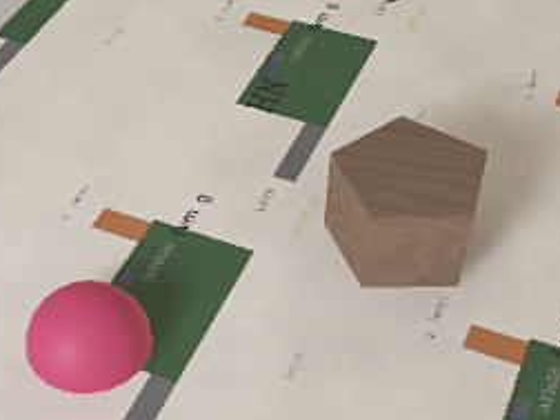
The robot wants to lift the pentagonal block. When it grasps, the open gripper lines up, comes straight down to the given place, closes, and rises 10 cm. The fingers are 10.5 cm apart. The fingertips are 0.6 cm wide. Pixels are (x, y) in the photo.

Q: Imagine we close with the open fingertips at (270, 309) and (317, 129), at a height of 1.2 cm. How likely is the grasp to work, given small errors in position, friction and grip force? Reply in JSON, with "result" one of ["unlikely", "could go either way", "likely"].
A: {"result": "unlikely"}
